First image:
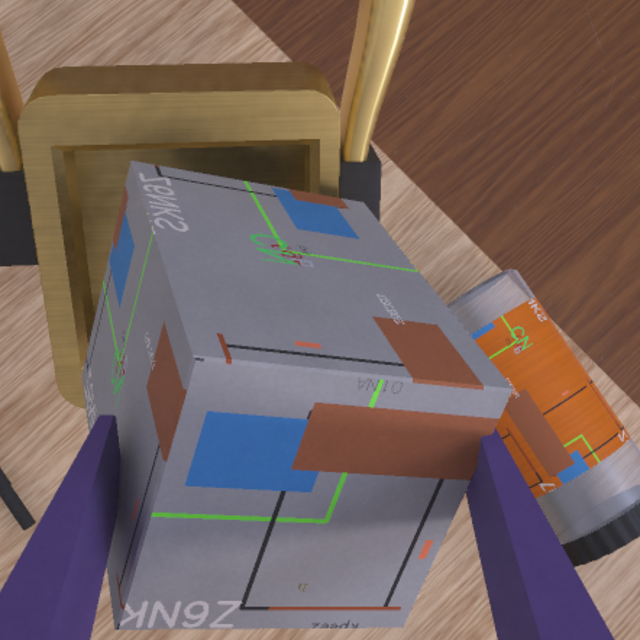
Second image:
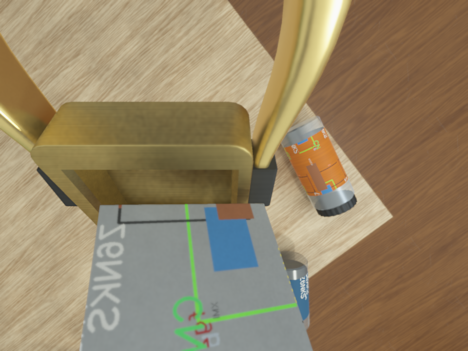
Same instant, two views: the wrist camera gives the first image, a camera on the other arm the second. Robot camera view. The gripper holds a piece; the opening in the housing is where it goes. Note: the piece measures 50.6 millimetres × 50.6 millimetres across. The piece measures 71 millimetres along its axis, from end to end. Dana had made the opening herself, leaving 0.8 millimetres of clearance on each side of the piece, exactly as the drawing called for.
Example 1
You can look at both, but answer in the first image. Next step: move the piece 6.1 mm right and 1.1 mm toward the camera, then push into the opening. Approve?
No. That move goes the wrong way. Swing the piece's tail end 11 deg left, pivoting on its leading end. Twist it 17 deg counterclockwise, as seen from its tail end. Move the piece 6.1 mm left and 1.1 mm toward the camera. Then guide it straight in.
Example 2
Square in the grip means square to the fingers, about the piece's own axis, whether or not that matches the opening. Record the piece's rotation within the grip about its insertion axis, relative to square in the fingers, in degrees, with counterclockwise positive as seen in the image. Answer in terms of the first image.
-17°
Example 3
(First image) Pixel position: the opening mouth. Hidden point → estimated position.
(193, 260)
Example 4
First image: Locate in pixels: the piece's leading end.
(221, 288)
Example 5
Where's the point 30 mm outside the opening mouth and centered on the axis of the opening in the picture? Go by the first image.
(190, 332)
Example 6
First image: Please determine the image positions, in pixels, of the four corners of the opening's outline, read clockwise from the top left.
(61, 154), (310, 147), (308, 352), (88, 361)
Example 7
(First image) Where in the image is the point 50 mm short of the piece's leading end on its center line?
(279, 429)
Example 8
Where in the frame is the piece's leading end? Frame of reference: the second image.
(179, 238)
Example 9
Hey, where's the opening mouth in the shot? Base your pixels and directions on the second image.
(167, 212)
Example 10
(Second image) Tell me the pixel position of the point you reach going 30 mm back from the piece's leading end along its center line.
(186, 327)
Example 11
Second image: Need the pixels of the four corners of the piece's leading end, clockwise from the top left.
(100, 204), (263, 202), (223, 257), (111, 267)
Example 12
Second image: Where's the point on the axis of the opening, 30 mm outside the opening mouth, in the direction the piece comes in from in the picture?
(153, 292)
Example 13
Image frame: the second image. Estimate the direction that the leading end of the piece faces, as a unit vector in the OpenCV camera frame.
[-0.19, -0.78, 0.59]
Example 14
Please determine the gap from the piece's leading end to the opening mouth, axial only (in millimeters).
10.4 mm
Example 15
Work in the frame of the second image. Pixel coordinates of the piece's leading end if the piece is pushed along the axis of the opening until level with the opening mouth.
(182, 214)
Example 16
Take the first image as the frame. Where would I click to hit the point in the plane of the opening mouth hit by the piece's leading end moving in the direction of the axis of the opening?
(221, 265)
